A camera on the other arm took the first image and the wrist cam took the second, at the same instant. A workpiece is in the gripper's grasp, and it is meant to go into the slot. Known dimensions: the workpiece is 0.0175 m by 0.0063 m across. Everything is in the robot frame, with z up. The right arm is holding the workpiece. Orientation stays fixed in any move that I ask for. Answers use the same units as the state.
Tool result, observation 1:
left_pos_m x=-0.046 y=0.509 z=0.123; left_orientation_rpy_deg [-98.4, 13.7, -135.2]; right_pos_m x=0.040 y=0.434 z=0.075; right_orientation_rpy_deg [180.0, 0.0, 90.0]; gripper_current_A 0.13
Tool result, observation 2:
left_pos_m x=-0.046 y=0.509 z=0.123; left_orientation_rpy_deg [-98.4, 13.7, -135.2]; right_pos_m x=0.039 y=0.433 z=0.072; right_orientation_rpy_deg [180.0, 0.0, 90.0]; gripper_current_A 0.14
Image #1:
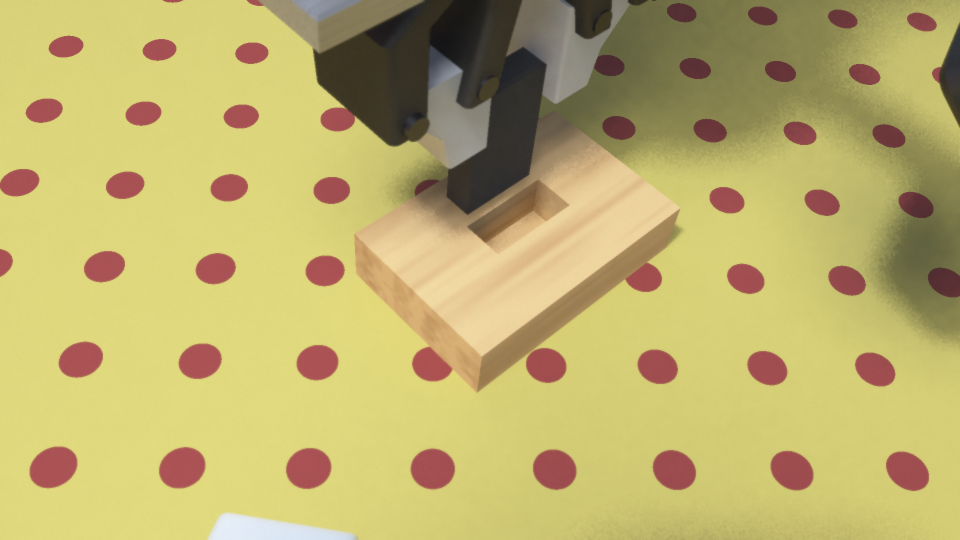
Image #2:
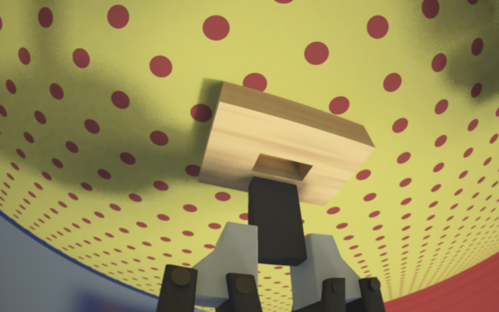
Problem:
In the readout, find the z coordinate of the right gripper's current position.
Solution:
0.072

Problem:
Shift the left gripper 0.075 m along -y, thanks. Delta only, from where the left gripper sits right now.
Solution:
x=0.000 y=-0.075 z=0.000
